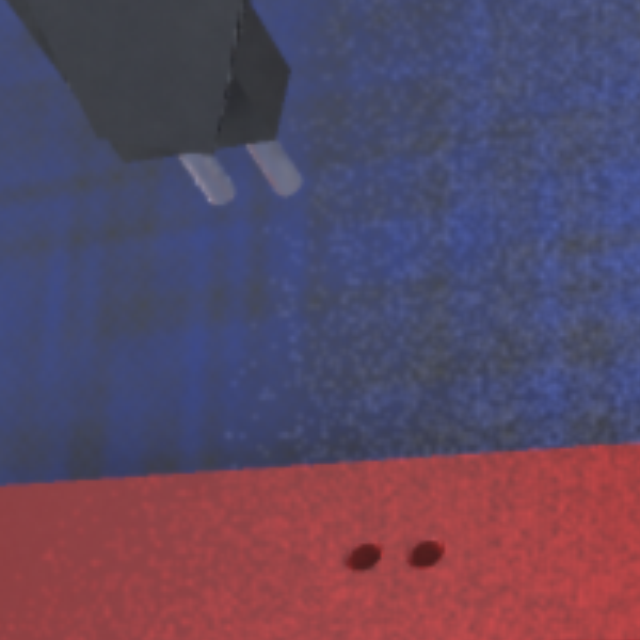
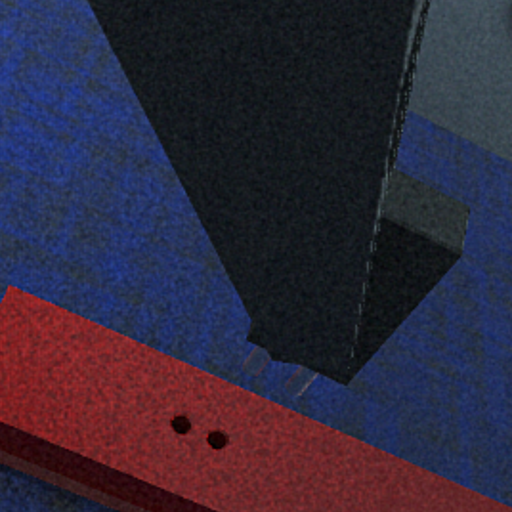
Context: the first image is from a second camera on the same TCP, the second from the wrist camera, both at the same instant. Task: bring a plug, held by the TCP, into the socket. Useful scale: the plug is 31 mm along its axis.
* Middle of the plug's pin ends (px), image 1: (255, 189)
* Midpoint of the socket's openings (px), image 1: (394, 553)
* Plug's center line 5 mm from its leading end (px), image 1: (225, 143)
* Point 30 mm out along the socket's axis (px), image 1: (245, 280)
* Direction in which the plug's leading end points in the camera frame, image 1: [0.42, 0.62, 0.66]
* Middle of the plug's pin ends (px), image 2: (272, 378)
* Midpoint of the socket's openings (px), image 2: (199, 431)
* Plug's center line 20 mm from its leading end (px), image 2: (355, 273)
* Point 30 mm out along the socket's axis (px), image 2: (282, 340)
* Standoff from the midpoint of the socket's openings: 32.6 mm
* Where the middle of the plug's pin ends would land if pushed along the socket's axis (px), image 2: (183, 473)
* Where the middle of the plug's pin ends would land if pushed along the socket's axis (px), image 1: (410, 487)

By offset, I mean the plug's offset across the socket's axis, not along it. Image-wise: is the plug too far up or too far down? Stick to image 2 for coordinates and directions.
Too far down

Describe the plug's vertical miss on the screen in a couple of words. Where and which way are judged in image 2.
Too far down

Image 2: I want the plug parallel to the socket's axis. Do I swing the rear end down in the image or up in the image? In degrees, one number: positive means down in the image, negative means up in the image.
8

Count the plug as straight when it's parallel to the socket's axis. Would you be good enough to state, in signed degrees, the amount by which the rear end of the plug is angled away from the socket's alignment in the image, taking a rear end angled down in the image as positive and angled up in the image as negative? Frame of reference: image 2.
-8°

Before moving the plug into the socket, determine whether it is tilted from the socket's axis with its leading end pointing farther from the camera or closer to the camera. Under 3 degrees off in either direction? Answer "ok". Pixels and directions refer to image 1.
Farther

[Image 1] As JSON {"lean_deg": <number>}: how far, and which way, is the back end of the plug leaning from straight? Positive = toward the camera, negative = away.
{"lean_deg": 7}
